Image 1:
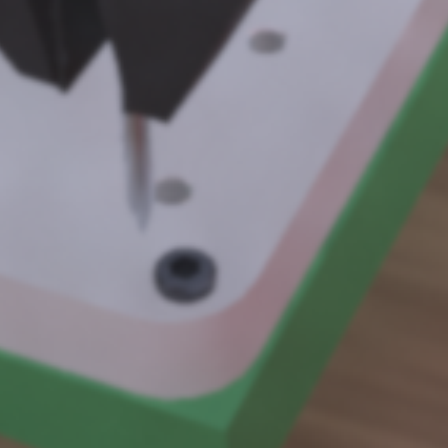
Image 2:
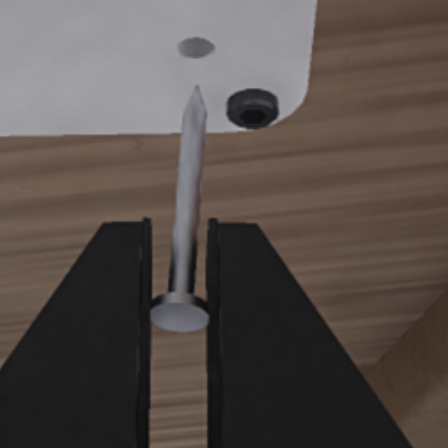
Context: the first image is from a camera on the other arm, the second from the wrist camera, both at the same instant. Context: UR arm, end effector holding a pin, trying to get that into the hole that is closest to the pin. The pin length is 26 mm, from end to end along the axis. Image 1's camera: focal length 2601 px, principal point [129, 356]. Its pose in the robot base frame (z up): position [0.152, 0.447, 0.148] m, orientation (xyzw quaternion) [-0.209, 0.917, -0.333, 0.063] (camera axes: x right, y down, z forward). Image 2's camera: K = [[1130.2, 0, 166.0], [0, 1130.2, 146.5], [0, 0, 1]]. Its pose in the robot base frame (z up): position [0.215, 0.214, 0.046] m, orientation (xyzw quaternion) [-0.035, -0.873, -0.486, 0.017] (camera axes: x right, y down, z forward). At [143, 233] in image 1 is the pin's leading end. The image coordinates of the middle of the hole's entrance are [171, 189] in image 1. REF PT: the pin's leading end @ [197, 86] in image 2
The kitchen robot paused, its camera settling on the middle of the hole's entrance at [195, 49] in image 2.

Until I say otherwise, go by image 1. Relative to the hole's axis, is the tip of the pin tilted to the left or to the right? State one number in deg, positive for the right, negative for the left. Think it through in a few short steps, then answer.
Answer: Tip at [143, 233]
10 mm back along its center line: [136, 141]
If it were straight, that would be at [138, 149]
The difference has a component of 2.0 px to the left
At about 11.94 px/mm, that's 2.0 / 11.94 = 0.2 mm
Its back end leans asin(0.2 / 10) = 1° that way, so its tip points to the right
=> 1
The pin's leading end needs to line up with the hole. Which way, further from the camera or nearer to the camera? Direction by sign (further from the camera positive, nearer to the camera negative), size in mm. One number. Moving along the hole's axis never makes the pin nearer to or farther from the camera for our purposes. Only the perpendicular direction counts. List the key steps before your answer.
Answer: Image 1: tip at [143, 233], hole at [171, 189]
Image 2: tip at [197, 86], hole at [195, 49]
Let g be the gap along the axis, d the offset away from image 1's camera, and s the offset to the right in image 1
s ≈ -2.6 mm
In image 1 it looks -3.6 mm out along the axis: 0.71 g + 0.71 d + 0.01 s = -3.6
In image 2 it looks 3.7 mm out along the axis: 0.8 g - 0.53 d - 0.28 s = 3.7
Solving: g = 0.2 mm, d = -5.3 mm
=> 5.3
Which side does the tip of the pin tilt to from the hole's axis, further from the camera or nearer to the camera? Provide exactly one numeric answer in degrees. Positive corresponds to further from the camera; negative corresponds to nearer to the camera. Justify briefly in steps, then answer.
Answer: Tip at [143, 233]
10 mm back along its center line: [136, 141]
If it were straight, that would be at [138, 149]
The difference has a component of 9.1 px further from the camera
At about 8.31 px/mm, that's 9.1 / 8.31 = 1.1 mm
Its back end leans asin(1.1 / 10) = 6° that way, so its tip points nearer to the camera
=> -6
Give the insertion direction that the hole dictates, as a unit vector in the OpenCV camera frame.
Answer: [0.04, 0.66, 0.75]
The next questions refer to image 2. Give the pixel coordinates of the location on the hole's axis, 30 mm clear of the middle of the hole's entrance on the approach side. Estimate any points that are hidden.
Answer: [197, 342]
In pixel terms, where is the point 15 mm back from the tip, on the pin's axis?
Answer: [187, 210]
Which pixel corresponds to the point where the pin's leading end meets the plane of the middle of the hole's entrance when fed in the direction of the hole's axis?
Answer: [197, 84]
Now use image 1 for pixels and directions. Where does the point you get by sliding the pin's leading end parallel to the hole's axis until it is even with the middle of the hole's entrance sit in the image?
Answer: [143, 234]
